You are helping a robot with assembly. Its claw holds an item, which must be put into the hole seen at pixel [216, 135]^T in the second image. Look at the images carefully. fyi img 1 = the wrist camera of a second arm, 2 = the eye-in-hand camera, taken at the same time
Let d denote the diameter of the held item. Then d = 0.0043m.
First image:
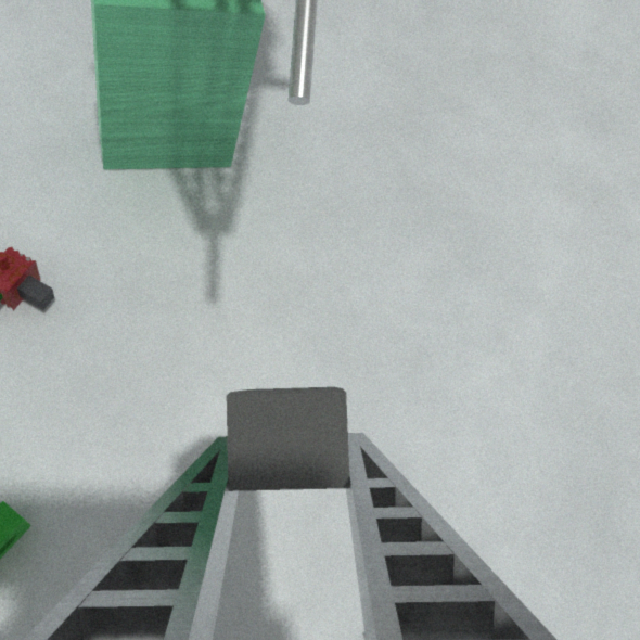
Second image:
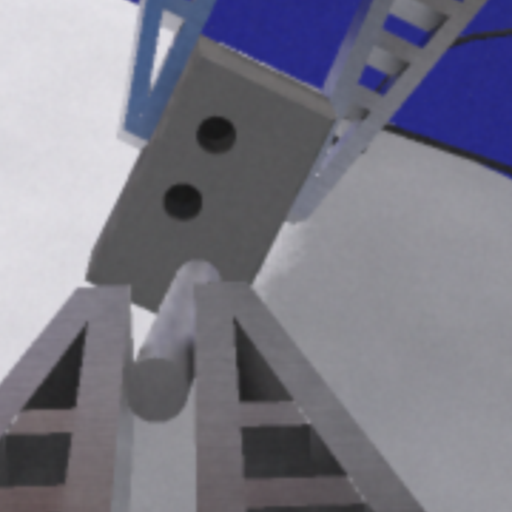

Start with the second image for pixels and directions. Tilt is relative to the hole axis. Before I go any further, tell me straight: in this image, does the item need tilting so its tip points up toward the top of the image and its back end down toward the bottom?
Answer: Yes
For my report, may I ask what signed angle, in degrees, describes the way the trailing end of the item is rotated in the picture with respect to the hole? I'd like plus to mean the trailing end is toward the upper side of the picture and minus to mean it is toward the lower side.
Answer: +6°
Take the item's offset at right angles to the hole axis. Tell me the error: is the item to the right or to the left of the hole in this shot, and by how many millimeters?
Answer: To the left, 2 millimeters
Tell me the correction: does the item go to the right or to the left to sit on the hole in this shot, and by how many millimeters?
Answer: To the right, 2 millimeters
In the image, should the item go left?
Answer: No
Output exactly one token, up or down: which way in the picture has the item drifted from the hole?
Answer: down
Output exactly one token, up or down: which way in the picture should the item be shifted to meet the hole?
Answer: up
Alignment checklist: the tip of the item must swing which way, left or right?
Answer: left
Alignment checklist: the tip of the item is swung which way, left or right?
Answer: right
